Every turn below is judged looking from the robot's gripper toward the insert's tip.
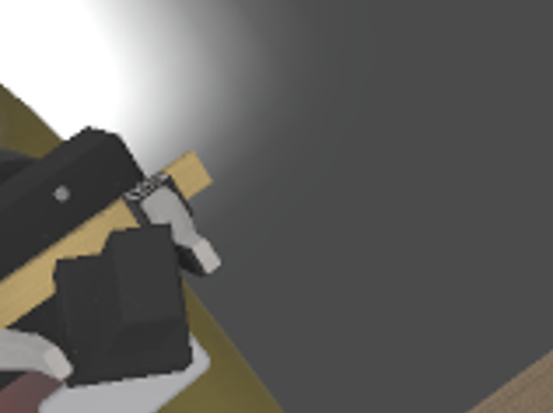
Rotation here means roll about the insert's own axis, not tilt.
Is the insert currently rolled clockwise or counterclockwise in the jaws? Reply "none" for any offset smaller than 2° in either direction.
counterclockwise
